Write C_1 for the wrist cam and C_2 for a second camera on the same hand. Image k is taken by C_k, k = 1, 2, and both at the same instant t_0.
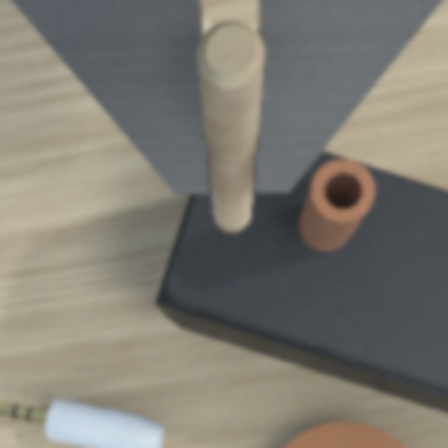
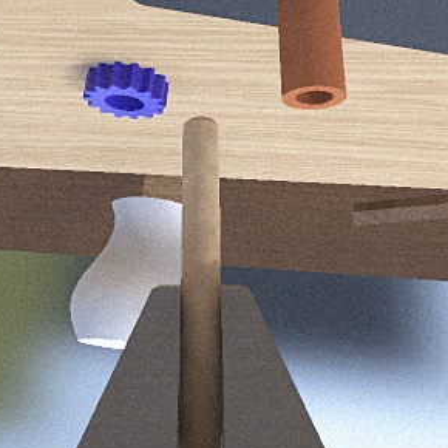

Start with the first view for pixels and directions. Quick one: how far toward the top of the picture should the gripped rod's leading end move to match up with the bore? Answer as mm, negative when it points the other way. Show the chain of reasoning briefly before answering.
Tip at (232, 214), bore at (343, 190)
Gap along the axis ≈ 2.2 mm
Pushed straight in, it lands at (232, 218)
Its miss has a component of 26.5 px toward the bottom of the picture
Scale that way ≈ 6.61 px/mm
Offset = 26.5 / 6.61 = 4.0 mm
Final answer: +4.0
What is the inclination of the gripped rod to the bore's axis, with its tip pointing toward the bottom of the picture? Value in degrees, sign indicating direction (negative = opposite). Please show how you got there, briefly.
Tip at (232, 214)
50 mm back along its center line: (230, 77)
If it were straight, that would be at (230, 77)
The difference has a component of 0.0 px toward the top of the picture
At about 11.62 px/mm, that's 0.0 / 11.62 = 0.0 mm
Its rear end leans asin(0.0 / 50) = 0° that way
Final answer: 0
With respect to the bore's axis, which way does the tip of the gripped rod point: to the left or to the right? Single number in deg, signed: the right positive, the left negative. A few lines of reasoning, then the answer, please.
Tip at (232, 214)
50 mm back along its center line: (230, 77)
If it were straight, that would be at (230, 77)
The difference has a component of 0.0 px to the right
At about 11.54 px/mm, that's 0.0 / 11.54 = 0.0 mm
Its rear end leans asin(0.0 / 50) = 0° that way
Final answer: 0
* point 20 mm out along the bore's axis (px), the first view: (364, 148)
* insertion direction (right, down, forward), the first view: [0.03, -0.02, 1.00]
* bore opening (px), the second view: (314, 98)
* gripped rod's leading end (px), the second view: (200, 121)
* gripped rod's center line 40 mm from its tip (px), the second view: (200, 414)
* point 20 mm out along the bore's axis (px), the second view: (323, 234)
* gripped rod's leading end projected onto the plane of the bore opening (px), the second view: (200, 107)
